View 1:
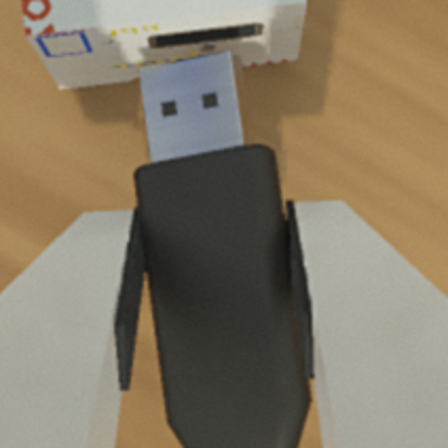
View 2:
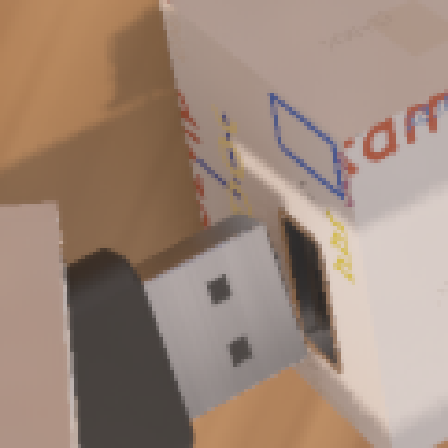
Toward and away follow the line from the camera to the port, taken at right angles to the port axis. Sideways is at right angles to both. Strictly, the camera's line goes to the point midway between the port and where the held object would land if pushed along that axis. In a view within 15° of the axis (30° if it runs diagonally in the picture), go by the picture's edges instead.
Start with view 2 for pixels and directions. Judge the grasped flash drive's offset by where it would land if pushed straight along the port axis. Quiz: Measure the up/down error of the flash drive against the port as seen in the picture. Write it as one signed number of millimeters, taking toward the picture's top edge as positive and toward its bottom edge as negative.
+1.9 mm
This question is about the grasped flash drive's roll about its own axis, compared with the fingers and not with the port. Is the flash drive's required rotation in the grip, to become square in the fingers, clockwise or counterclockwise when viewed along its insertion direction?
Clockwise
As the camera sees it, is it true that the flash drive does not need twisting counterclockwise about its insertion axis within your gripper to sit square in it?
Yes
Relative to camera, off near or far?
Near
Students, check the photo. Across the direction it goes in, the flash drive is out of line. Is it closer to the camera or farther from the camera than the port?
Closer
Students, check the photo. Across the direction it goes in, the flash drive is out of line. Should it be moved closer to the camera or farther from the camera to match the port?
Farther
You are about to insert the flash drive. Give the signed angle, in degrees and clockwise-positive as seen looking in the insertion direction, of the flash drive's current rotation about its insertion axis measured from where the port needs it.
-19°
